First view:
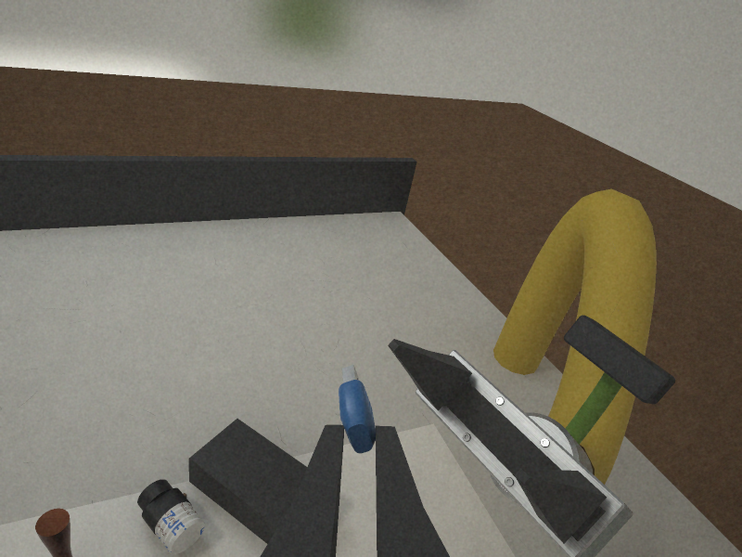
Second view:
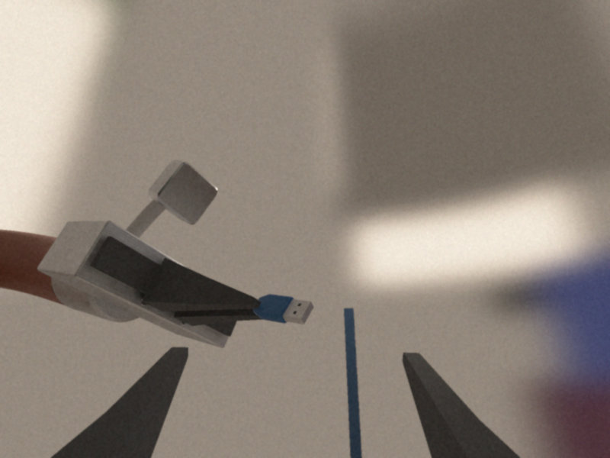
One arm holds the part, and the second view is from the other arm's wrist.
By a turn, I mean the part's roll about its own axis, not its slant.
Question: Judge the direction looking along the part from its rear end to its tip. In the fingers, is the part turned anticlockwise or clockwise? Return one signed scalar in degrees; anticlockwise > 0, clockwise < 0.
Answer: +19
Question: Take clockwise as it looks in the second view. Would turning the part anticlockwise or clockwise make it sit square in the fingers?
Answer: Anticlockwise
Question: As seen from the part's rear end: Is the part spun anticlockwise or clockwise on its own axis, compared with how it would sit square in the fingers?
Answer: Anticlockwise
